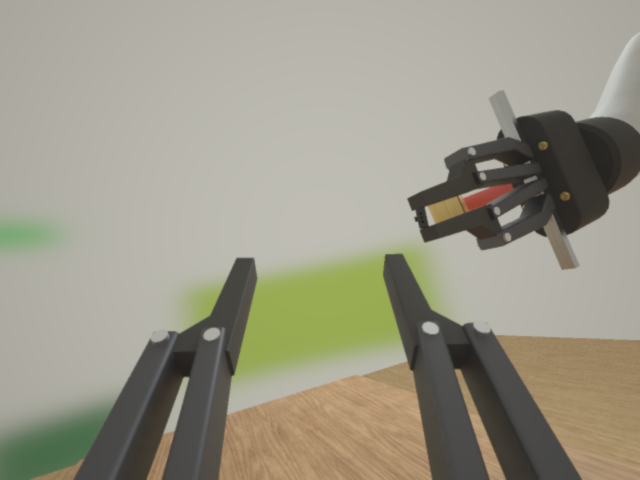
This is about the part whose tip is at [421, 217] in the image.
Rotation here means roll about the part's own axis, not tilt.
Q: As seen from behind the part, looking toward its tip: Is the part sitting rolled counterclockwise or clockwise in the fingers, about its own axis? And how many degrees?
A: counterclockwise, 8.8°

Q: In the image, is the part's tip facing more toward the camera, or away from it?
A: toward

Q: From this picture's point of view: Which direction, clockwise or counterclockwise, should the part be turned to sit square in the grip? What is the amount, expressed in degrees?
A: counterclockwise, 8.8°

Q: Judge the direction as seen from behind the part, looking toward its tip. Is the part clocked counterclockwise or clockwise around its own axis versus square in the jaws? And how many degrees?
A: counterclockwise, 8.8°

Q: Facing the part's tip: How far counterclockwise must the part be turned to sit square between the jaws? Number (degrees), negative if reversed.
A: 8.8
